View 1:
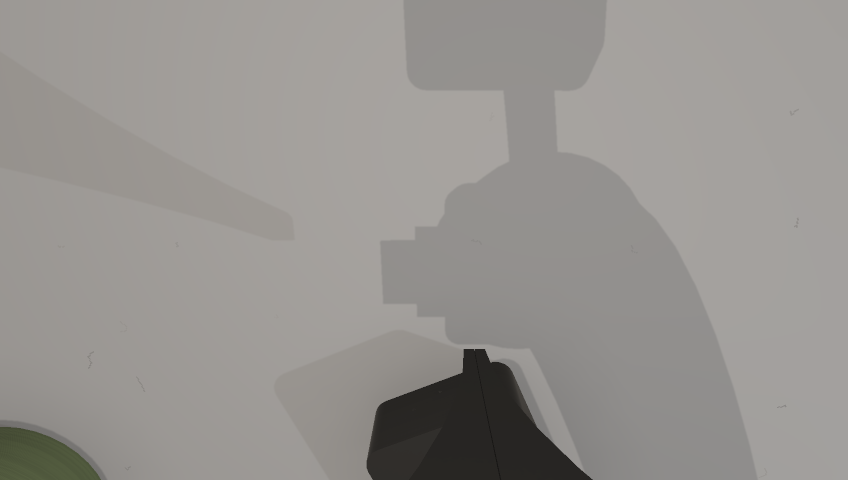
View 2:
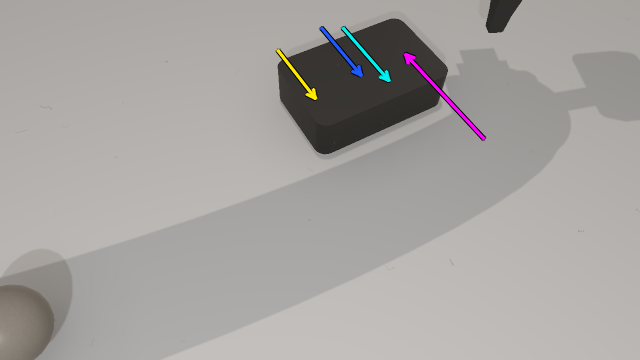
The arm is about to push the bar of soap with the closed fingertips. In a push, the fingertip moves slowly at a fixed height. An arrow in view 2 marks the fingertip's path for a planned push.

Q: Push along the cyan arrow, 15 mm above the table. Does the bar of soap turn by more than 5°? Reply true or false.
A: true
